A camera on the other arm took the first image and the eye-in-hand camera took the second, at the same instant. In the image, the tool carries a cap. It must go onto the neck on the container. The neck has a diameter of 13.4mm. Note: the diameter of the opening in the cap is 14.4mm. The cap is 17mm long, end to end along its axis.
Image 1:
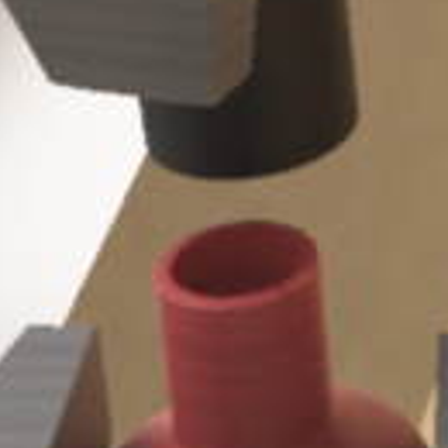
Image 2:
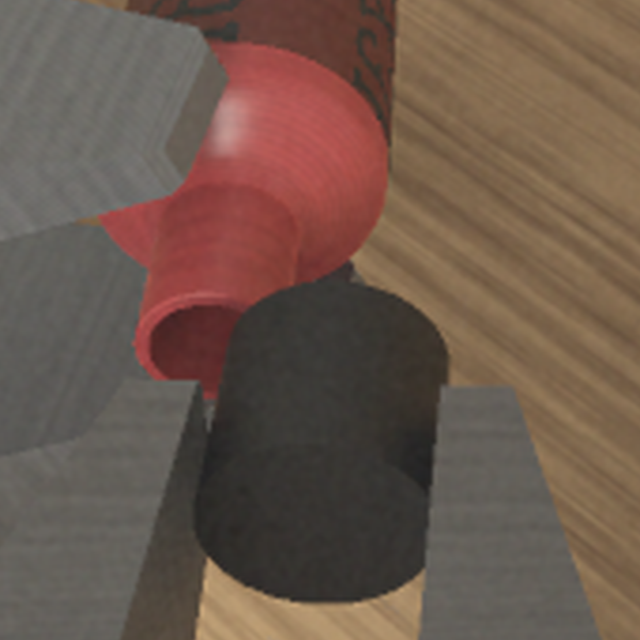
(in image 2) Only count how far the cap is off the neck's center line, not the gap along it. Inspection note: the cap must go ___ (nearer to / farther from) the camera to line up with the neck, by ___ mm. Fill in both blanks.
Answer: Farther from, 6 mm
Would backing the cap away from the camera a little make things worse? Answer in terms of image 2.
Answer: No
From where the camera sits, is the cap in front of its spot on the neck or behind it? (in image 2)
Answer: in front
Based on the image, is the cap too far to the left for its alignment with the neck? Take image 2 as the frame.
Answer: No
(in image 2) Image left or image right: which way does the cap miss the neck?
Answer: Image right
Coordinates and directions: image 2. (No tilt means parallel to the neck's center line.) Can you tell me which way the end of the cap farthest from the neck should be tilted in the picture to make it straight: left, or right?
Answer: Right
